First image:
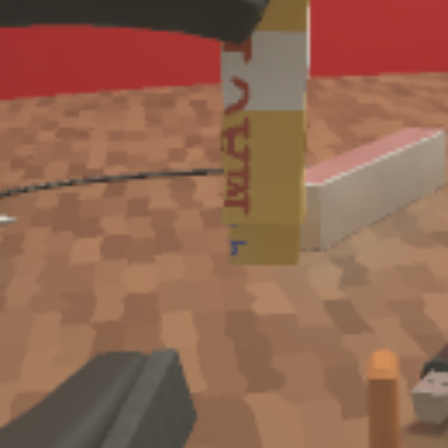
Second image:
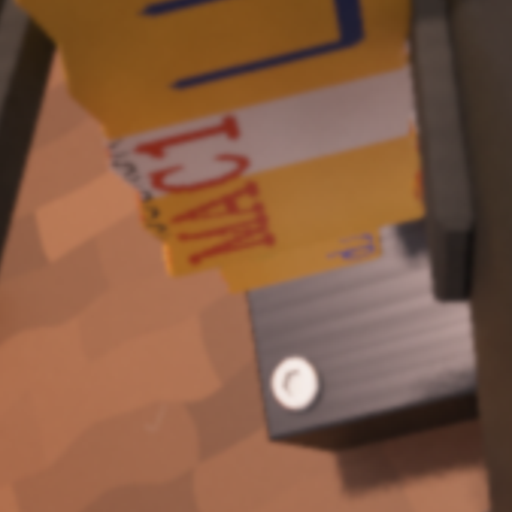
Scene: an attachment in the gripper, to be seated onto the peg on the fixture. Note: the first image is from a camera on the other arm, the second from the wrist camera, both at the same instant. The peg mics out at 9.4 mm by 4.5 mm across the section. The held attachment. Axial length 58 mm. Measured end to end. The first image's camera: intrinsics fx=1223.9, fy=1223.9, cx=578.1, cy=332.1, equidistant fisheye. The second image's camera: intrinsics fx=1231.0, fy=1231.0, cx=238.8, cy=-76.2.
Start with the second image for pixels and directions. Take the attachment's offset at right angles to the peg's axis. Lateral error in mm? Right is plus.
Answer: 2.6 mm

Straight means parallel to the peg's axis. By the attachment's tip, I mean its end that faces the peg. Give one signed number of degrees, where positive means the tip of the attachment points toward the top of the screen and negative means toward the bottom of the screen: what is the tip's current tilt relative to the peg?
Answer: -7

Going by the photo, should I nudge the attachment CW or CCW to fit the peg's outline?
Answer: Nudge it 4° CW.

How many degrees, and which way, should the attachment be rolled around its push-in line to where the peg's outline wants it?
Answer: 4° clockwise.

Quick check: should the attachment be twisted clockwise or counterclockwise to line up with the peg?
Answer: clockwise

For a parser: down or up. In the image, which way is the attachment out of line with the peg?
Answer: down

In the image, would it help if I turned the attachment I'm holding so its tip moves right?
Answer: Yes

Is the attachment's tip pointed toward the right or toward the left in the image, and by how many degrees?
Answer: Toward the left, 18°

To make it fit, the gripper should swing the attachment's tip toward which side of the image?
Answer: Right
